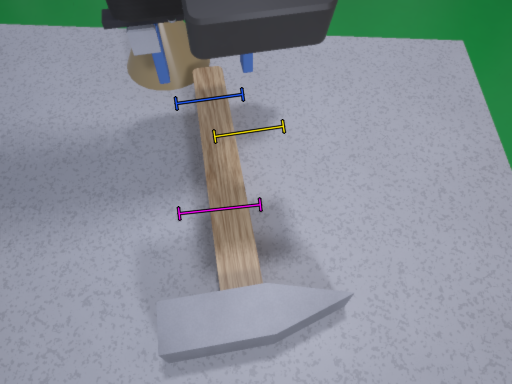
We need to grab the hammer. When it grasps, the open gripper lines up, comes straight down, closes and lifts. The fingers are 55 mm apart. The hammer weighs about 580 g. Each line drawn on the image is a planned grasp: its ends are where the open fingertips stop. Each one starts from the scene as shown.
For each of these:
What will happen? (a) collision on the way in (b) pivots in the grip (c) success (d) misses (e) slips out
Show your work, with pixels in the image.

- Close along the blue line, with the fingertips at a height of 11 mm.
Open fingertips: (176, 103) and (242, 94)
Way in: clear.
The fingers overlap it by 10 mm from their tips.
Width at the pads: 24 mm
Once gripped, the pads press on it head-on.
Weight: about 580 g
Center of mass: (237, 299), 168 mm horizontally from the middle of where it's gripped
That's more twist than the pads can resist.
Answer: b

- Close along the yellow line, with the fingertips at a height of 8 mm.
Open fingertips: (214, 136) and (283, 126)
Way in: a finger hits the hammer at (212, 131).
Answer: a
